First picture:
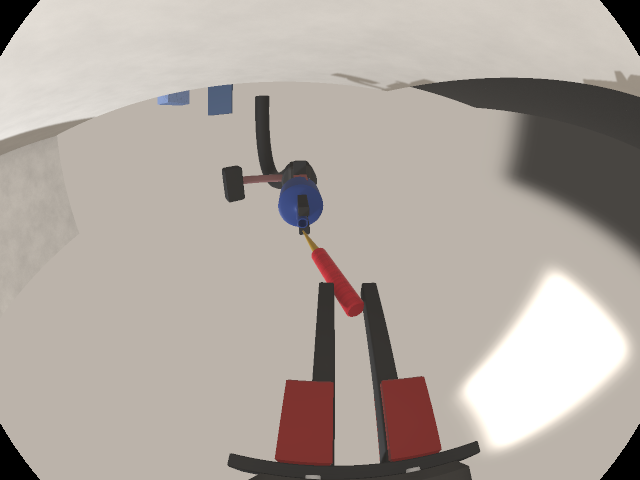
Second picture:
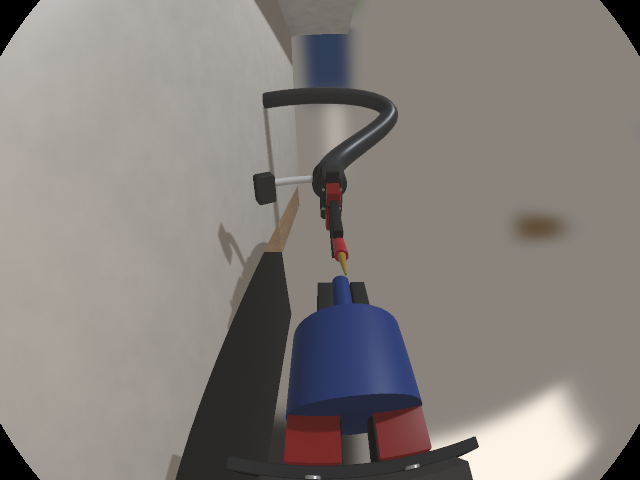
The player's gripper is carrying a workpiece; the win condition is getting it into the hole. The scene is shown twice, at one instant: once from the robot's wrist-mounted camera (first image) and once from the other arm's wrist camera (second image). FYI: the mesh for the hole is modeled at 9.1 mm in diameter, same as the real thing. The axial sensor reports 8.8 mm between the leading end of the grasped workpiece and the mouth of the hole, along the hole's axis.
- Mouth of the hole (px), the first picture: x=302, y=223
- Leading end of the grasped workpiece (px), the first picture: x=303, y=230
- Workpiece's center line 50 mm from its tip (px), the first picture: x=319, y=256
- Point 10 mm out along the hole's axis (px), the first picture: x=303, y=227
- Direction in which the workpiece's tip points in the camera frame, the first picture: [-0.35, -0.46, 0.81]
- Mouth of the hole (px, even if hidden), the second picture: x=340, y=281
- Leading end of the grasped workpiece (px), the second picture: x=345, y=274
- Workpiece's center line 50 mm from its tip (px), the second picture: x=341, y=254
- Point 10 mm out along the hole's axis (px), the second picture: x=339, y=273
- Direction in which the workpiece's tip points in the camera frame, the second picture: [-0.02, 0.23, -0.97]
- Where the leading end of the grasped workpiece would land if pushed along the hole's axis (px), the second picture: x=346, y=281
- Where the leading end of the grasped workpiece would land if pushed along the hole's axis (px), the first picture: x=302, y=227

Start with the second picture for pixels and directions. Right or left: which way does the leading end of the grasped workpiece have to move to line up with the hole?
Left

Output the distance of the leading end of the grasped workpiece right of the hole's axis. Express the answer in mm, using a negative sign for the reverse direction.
5

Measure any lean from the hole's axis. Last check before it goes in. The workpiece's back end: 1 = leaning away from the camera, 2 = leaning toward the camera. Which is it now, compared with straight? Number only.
1

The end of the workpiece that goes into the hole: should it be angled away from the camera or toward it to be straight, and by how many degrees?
Away from the camera, 14.0°
